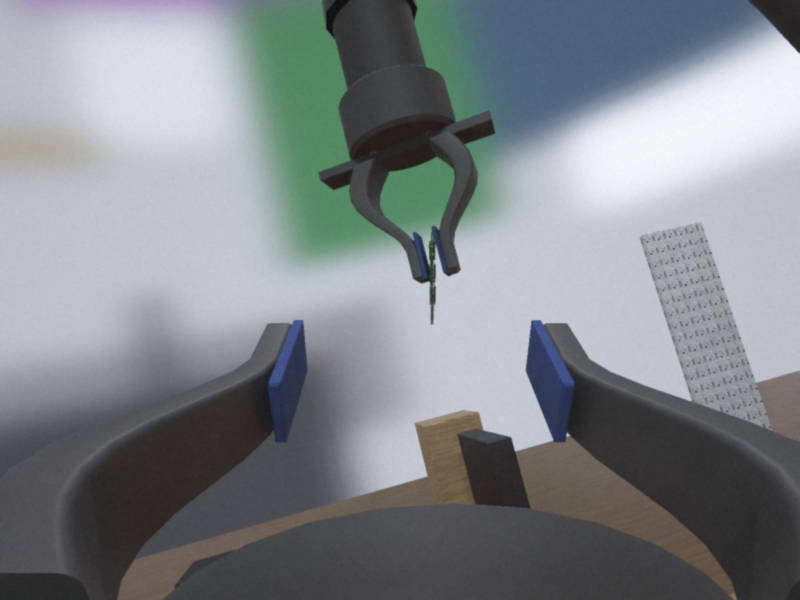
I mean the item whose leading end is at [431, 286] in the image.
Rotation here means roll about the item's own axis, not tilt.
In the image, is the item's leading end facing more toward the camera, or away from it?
Toward
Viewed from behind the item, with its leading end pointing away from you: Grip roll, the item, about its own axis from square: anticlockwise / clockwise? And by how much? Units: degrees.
Anticlockwise, 18°
